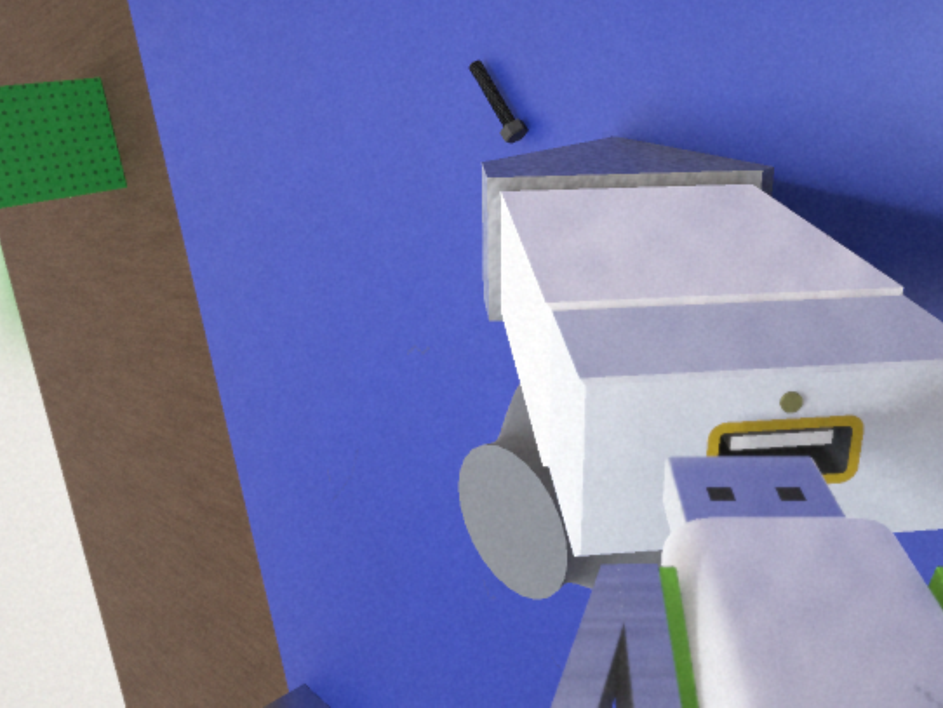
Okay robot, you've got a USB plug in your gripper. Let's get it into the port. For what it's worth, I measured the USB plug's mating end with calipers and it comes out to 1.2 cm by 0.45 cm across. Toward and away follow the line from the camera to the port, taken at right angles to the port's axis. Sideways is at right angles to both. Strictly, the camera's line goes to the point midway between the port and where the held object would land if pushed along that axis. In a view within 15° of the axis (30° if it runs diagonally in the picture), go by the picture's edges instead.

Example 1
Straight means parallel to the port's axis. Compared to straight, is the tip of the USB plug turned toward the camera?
No

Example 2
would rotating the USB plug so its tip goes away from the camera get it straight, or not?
no

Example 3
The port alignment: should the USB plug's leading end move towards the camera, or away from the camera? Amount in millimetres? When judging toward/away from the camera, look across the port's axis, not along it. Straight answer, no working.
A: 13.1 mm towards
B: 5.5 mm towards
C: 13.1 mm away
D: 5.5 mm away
D
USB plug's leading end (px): (736, 479)
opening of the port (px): (784, 453)
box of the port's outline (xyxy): [715, 425, 853, 481]
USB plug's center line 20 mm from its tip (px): (808, 653)
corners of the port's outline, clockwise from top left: (719, 433), (853, 425), (846, 472), (715, 481)
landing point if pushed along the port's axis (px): (711, 439)
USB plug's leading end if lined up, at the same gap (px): (814, 493)
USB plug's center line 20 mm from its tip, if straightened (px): (845, 653)
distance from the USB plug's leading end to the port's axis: 7.2 mm
